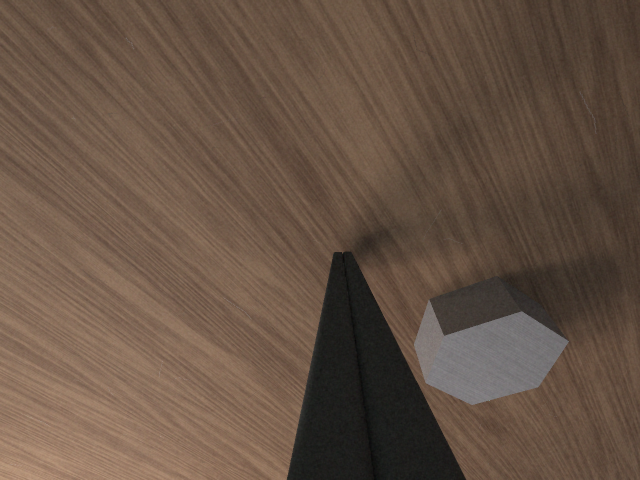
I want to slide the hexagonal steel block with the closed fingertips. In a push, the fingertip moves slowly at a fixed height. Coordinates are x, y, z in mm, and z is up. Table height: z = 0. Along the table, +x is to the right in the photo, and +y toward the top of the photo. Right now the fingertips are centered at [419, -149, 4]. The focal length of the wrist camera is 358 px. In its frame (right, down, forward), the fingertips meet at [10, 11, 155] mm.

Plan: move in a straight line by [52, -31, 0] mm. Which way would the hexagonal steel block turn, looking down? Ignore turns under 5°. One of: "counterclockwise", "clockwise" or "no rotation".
no rotation
